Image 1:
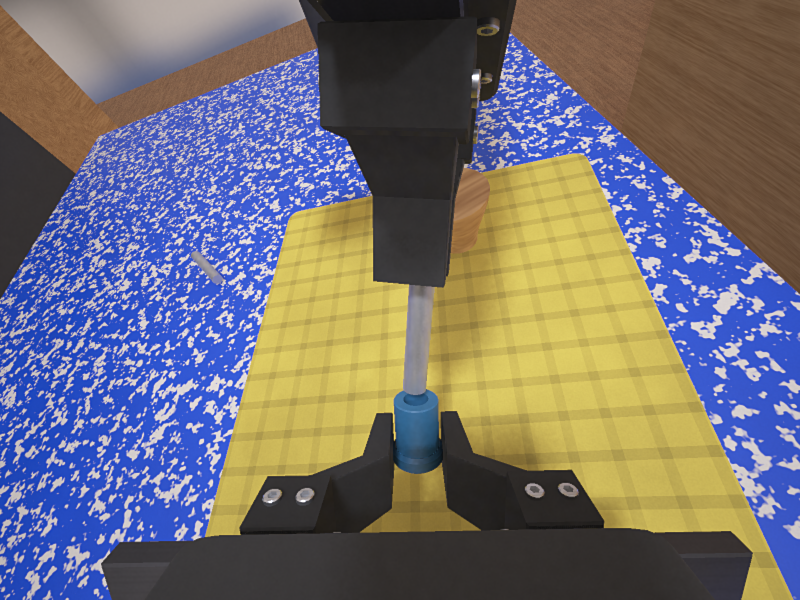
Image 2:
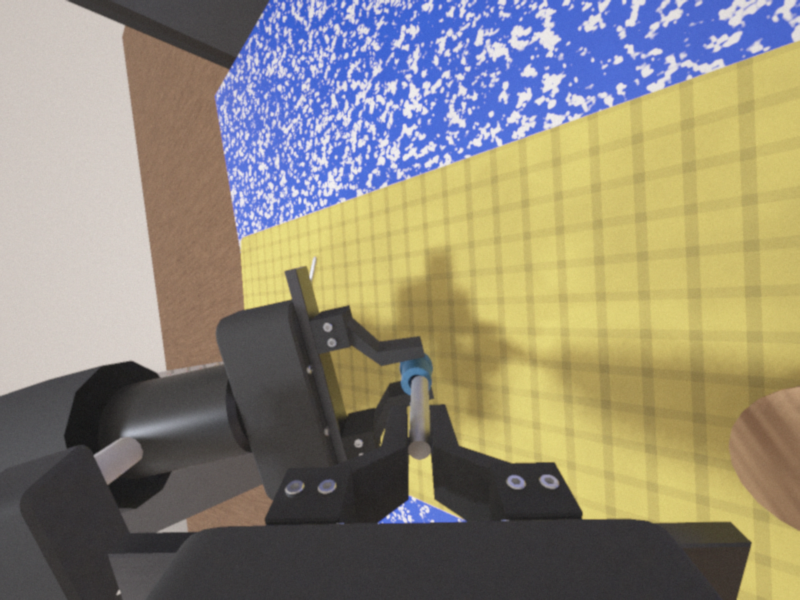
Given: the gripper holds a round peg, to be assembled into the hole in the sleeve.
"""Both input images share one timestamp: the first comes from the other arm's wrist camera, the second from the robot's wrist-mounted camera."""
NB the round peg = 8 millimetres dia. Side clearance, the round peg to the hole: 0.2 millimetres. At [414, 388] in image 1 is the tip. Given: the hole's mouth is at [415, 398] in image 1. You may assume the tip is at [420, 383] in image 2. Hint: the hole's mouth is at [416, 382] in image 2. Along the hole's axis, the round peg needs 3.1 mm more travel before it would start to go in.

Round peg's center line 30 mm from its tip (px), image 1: [420, 305]
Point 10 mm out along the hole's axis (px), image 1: [414, 372]
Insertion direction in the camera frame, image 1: [0.04, 0.96, 0.29]
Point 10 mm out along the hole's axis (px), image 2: [416, 391]
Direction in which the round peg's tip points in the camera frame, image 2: [0.04, -0.28, 0.96]
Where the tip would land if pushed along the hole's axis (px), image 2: [419, 381]
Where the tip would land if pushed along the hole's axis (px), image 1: [414, 396]
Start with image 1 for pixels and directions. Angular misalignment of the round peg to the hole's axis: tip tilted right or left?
Left
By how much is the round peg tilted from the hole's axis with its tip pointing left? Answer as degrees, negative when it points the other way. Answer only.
5
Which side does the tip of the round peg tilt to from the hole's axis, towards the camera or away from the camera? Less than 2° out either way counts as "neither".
Away
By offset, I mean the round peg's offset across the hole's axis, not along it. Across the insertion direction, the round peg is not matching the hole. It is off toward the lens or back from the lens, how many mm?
Back from the lens, 1.8 mm.
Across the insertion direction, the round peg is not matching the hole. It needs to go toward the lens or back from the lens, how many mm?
Toward the lens, 1.8 mm.
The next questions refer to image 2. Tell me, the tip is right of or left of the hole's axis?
Right
